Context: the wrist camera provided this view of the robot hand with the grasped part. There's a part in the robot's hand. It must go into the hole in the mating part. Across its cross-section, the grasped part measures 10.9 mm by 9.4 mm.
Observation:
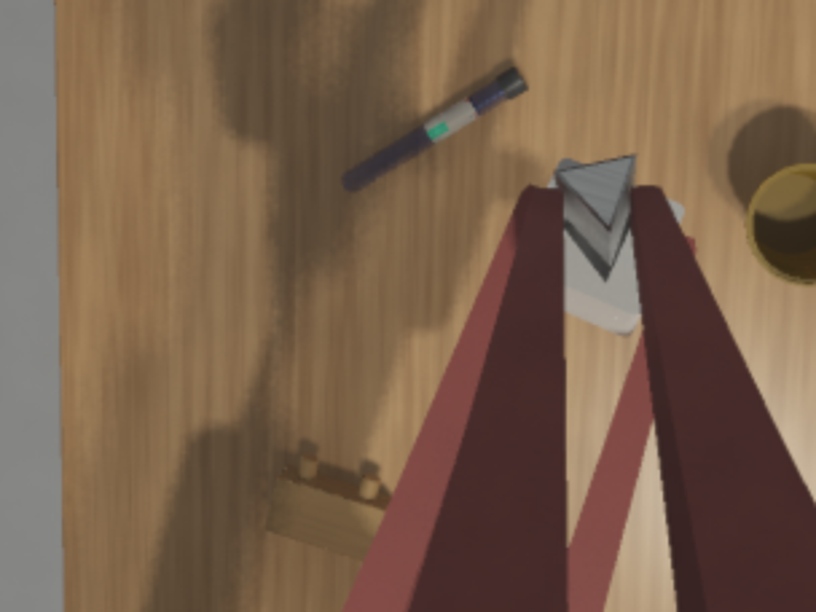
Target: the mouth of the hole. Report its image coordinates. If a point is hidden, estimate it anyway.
(599, 234)
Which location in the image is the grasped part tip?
(602, 227)
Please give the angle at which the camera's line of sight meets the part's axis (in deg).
11 degrees
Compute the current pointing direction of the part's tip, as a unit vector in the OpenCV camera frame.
[0.12, 0.19, 0.97]
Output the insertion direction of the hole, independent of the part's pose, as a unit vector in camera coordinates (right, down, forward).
[0.07, 0.24, 0.97]
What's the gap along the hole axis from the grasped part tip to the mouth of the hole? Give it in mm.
Hard to tell from nearly end-on: about 0 to 7 mm. A look from the side would settle it.
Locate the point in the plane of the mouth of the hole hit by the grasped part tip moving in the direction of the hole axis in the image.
(601, 231)
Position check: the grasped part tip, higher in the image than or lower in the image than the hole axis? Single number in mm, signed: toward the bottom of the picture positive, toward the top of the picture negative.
-1
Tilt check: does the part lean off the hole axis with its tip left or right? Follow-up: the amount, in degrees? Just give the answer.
right, 3 degrees
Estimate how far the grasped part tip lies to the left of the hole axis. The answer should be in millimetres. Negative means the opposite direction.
0
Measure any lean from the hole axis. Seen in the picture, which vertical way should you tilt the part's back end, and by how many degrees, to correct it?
Up, 3°
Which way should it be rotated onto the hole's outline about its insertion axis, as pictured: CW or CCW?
CW
